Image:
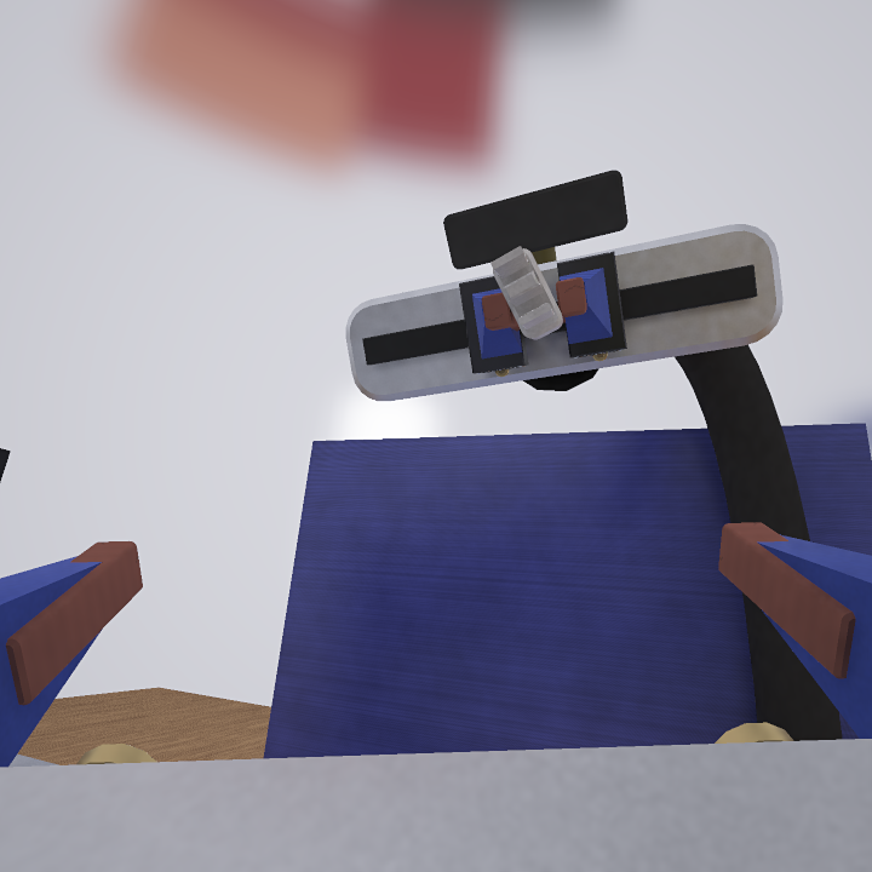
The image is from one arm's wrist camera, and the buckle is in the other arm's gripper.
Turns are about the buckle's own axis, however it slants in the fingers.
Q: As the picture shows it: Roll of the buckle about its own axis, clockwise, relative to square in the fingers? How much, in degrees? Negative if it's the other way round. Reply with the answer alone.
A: -17.8
